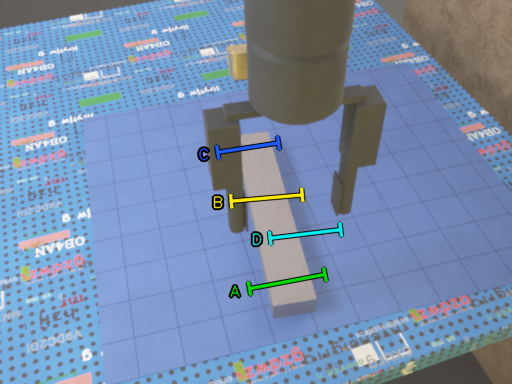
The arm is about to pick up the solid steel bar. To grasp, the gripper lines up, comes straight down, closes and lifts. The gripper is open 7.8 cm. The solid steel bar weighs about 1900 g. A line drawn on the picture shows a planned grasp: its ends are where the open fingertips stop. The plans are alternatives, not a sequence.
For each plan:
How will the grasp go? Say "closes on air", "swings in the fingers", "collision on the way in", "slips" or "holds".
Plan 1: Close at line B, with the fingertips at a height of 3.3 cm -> closes on air
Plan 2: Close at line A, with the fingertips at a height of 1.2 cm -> swings in the fingers
